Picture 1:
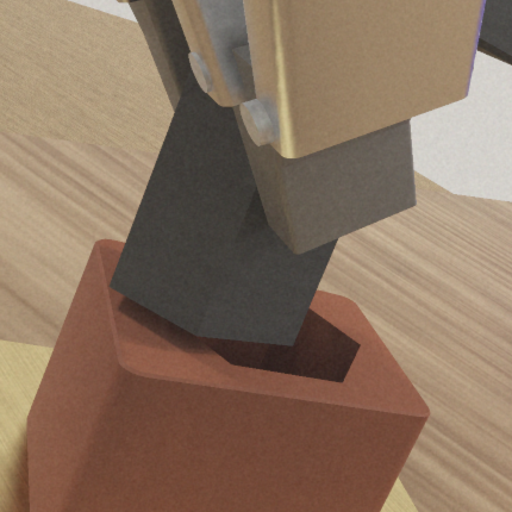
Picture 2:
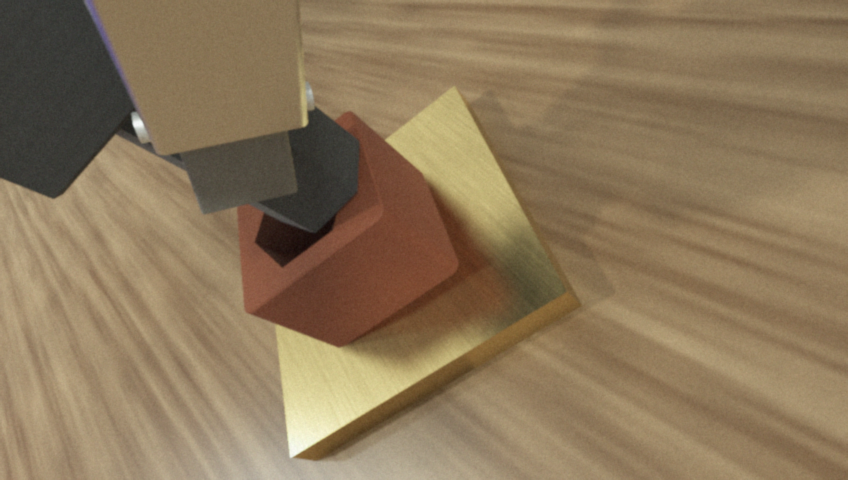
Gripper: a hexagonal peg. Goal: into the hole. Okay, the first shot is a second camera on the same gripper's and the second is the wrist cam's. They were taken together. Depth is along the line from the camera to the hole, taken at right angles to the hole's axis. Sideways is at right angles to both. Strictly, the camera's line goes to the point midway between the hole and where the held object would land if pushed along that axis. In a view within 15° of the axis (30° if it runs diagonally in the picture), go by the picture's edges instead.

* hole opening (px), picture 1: (265, 325)
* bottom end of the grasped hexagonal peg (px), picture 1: (211, 301)
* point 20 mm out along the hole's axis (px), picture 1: (313, 219)
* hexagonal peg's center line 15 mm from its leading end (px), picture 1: (246, 214)
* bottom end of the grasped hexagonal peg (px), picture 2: (319, 181)
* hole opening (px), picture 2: (299, 207)
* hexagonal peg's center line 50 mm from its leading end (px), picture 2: (140, 65)
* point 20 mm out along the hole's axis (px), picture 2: (239, 170)
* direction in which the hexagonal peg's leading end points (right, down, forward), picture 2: [0.54, 0.38, 0.75]
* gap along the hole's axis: 0.24 cm
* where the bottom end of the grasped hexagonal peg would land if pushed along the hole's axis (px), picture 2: (325, 186)
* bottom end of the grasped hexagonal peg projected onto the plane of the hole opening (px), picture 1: (206, 314)

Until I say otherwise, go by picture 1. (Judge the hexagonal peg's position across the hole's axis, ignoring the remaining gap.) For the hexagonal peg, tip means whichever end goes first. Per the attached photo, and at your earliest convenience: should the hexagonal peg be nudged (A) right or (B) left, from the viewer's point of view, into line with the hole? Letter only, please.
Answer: A

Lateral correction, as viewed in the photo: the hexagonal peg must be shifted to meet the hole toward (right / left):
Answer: Right

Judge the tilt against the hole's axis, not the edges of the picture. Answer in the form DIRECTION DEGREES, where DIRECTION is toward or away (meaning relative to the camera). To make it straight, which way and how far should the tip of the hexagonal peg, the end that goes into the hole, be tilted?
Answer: away 3

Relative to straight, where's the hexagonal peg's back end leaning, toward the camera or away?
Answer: It's leaning away from the camera.

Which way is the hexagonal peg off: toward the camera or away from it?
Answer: Toward the camera, 3.8 mm.

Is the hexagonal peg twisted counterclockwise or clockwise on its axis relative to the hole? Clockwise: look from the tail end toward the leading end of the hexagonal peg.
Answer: counterclockwise

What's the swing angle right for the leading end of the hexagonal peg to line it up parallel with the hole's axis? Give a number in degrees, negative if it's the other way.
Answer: -1
